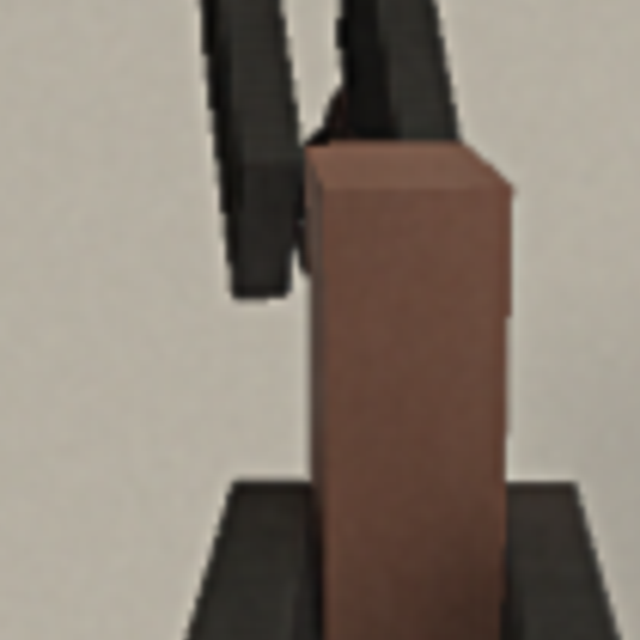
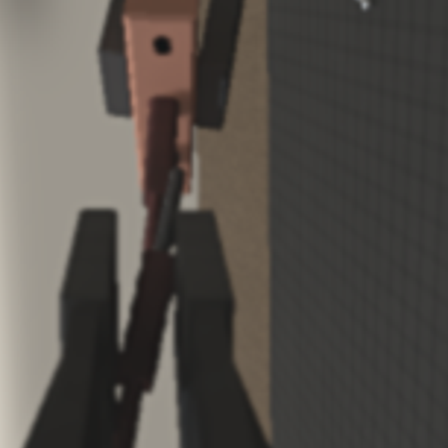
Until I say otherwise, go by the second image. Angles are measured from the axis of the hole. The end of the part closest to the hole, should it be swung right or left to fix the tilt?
It should be swung left.

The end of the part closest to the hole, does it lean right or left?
It leans right.

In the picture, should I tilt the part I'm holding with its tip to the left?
Yes

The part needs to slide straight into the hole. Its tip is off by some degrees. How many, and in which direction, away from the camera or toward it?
3 degrees, away from the camera.

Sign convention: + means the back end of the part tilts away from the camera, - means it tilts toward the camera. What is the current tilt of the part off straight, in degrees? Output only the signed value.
-3

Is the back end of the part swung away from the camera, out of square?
No

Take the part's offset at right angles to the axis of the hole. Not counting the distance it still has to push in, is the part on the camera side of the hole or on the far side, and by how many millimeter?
On the far side, 4.0 mm.

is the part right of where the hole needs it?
yes

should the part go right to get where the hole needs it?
no
